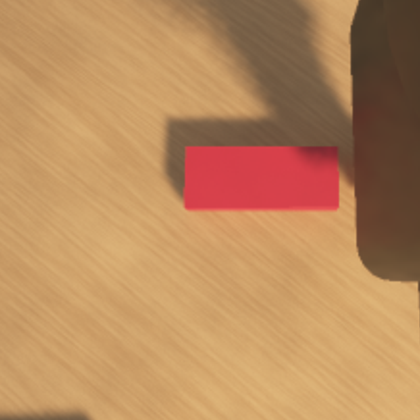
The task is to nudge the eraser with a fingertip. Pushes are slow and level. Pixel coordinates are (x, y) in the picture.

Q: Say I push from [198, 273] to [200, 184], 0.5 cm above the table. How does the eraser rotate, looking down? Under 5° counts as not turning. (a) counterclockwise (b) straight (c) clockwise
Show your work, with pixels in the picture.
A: In the picture, it goes mostly up.
The center of mass is at [262, 179].
The push's line passes left of the center of mass.
Pushing up, left of the center of mass, turns it clockwise.
Answer: c
